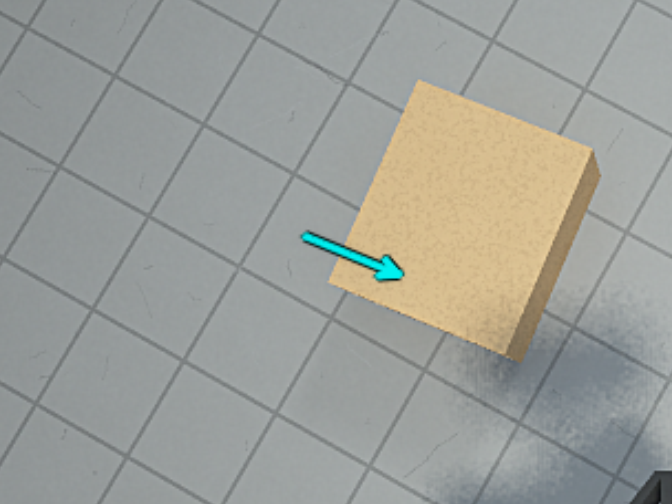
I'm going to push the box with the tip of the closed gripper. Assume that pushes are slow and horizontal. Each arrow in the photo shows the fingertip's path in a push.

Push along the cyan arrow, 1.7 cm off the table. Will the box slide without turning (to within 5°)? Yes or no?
No

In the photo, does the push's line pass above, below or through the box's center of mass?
Below it

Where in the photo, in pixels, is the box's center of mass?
[471, 226]

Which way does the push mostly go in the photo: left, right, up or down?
right
